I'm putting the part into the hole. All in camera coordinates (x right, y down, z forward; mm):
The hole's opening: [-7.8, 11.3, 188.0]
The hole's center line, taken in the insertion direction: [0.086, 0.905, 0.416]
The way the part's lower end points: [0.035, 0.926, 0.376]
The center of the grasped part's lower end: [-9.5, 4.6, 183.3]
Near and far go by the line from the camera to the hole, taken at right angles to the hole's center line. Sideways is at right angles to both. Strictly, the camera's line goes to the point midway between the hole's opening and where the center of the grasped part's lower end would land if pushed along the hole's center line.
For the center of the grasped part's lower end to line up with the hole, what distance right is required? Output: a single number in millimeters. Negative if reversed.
1.1
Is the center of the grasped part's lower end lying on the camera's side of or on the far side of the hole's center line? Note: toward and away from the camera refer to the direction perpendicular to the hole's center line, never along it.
Camera's side
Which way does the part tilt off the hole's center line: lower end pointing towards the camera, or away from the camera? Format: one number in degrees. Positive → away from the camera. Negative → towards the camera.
-2
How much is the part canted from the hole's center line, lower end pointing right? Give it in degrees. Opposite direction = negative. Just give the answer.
-3
